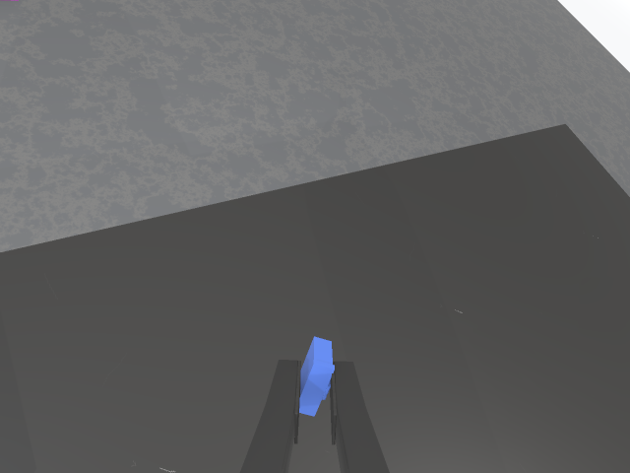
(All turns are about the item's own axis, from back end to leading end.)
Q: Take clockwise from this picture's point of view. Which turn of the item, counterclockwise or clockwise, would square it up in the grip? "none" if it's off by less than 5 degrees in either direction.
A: Counterclockwise

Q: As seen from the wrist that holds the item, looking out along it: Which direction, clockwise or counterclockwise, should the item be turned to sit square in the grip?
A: Counterclockwise

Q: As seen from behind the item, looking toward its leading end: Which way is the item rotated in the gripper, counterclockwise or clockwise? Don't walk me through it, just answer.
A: Clockwise
